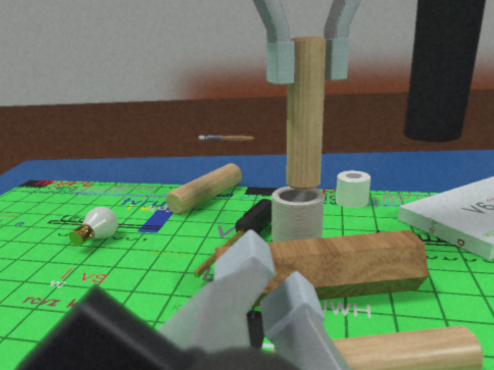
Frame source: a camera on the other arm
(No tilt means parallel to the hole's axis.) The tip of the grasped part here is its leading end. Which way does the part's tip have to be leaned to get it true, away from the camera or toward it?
Away
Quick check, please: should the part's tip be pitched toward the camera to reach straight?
No
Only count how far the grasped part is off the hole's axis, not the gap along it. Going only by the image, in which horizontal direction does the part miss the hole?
Rightward
